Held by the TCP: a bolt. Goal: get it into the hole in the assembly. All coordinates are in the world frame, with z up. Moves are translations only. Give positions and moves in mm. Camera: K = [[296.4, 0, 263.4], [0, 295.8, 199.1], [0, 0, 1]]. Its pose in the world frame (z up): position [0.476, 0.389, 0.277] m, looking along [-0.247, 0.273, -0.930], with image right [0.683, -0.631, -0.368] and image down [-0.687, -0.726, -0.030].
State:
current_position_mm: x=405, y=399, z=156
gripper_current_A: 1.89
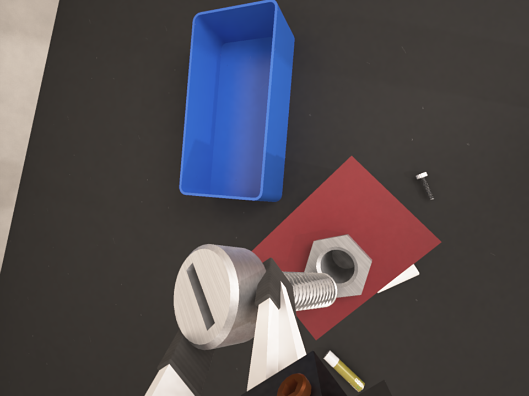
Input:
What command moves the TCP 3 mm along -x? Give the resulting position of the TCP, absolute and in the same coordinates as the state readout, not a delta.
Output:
x=402, y=399, z=156
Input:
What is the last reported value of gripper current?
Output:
1.89 A
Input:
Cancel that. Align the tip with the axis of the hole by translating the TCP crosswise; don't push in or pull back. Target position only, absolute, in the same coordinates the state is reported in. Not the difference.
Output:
x=420, y=404, z=156
